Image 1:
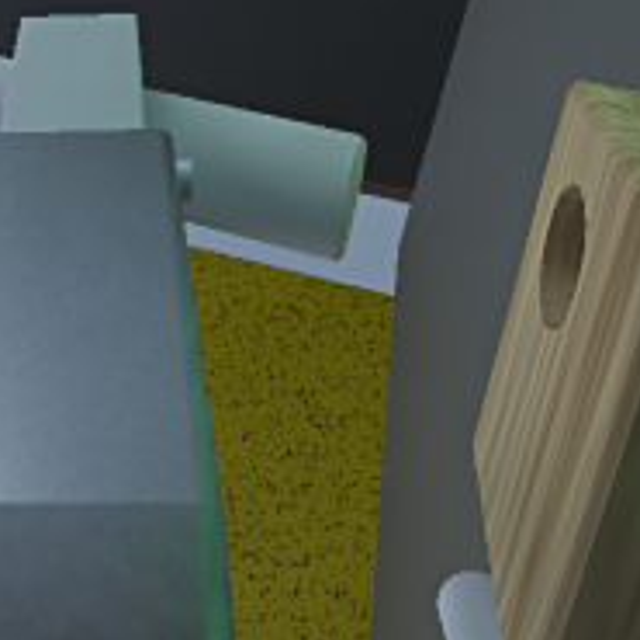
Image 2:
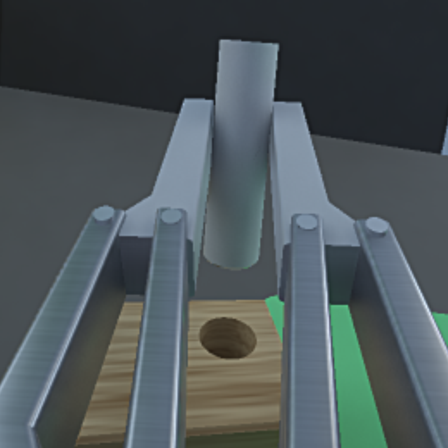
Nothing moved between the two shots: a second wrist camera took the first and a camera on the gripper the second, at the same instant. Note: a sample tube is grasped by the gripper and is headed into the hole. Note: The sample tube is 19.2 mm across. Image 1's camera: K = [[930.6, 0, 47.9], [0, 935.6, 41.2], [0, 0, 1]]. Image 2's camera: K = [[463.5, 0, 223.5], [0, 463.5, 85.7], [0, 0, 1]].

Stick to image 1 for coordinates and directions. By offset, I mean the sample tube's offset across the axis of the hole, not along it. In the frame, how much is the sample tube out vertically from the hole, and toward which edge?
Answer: 1 mm, toward the top edge

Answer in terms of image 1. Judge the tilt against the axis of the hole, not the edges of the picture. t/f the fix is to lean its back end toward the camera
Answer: true

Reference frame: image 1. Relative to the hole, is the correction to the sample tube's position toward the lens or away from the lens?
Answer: Toward the lens

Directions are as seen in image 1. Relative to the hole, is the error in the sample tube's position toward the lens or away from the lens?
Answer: Away from the lens
